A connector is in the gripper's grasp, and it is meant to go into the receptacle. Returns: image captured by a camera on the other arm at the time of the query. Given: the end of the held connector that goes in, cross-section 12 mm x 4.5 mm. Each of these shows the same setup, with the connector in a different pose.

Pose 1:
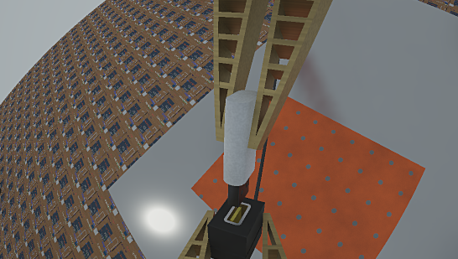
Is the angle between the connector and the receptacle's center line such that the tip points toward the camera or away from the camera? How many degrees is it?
0 degrees
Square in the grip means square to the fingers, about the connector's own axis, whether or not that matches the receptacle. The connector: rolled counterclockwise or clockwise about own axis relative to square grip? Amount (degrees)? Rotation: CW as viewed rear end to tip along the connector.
0 degrees
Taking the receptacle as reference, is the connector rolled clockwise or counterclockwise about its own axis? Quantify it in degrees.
0 degrees
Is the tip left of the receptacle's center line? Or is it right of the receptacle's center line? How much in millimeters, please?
0.0 mm
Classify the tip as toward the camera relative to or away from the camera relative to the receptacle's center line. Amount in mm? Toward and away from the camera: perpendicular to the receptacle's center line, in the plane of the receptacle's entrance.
0.0 mm
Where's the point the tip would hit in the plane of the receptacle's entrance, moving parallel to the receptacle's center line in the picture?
(237, 212)
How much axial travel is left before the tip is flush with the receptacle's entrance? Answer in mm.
8.3 mm

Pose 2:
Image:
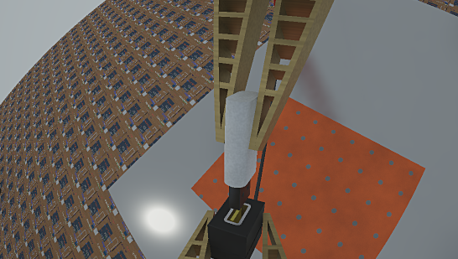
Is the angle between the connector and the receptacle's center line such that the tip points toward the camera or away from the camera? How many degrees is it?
2 degrees toward
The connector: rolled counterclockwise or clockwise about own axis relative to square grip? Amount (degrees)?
0 degrees
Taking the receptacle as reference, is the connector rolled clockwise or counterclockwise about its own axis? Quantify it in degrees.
0 degrees
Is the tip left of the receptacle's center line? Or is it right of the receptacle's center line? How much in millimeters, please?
0.5 mm right
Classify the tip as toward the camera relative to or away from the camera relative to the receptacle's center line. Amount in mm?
2.1 mm toward
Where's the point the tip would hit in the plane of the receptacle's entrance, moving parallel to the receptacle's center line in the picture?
(239, 216)
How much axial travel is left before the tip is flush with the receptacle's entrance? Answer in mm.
8.5 mm

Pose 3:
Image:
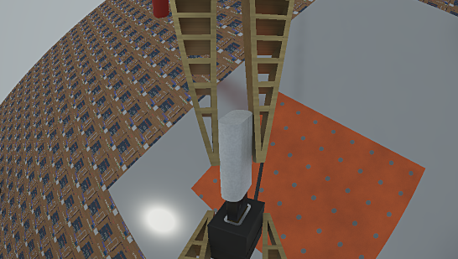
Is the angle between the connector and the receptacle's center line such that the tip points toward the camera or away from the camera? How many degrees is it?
1 degree toward
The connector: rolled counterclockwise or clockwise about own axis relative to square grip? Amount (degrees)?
31 degrees clockwise
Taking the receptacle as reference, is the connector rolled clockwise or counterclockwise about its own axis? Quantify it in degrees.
0 degrees
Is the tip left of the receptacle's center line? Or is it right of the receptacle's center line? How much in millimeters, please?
0.2 mm left
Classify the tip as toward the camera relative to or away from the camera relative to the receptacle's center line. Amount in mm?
0.1 mm away
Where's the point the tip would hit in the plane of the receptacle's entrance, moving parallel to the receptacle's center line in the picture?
(237, 212)
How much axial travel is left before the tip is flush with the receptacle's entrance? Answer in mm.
0.3 mm

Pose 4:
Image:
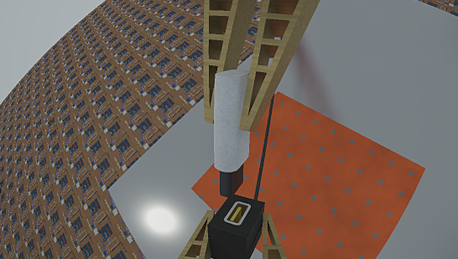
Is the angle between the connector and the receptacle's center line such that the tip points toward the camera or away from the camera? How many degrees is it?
3 degrees toward
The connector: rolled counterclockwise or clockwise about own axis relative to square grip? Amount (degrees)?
0 degrees
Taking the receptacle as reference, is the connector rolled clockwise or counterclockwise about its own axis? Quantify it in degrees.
0 degrees
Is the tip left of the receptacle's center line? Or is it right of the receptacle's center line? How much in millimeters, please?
2.7 mm left
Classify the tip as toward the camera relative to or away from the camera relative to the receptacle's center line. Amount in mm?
5.0 mm toward
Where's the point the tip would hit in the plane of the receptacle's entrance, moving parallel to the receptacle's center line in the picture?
(231, 220)
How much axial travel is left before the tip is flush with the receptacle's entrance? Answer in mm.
16.8 mm

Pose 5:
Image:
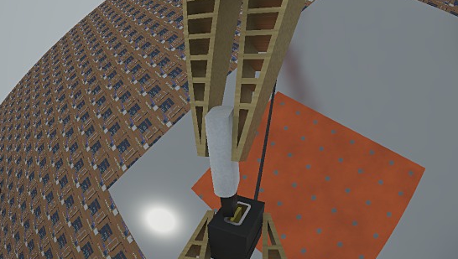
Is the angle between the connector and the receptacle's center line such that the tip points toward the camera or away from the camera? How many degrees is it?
2 degrees toward
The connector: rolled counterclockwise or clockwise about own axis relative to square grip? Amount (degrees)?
14 degrees counterclockwise
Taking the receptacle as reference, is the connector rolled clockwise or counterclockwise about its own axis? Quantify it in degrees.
14 degrees counterclockwise
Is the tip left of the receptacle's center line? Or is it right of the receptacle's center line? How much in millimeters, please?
3.1 mm left
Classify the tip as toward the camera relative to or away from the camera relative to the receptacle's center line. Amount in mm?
1.1 mm away
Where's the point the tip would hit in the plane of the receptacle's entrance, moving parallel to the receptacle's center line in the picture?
(230, 210)
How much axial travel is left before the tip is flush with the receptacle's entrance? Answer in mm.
1.3 mm

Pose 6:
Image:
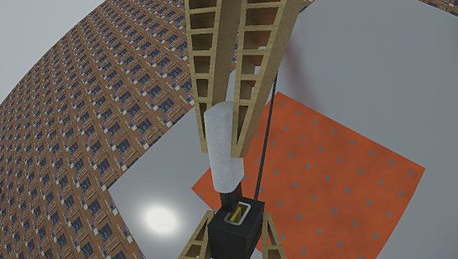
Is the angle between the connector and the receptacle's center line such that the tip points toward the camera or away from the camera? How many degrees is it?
0 degrees
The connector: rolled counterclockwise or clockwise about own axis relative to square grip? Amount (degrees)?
0 degrees
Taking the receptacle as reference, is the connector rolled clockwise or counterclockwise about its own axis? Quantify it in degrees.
0 degrees
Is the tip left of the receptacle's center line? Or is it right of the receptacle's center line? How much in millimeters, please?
2.3 mm left
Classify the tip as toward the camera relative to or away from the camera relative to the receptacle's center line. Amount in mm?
2.9 mm away
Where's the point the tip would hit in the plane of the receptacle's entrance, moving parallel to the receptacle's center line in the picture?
(232, 208)
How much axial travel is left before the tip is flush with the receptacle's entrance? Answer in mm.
2.8 mm
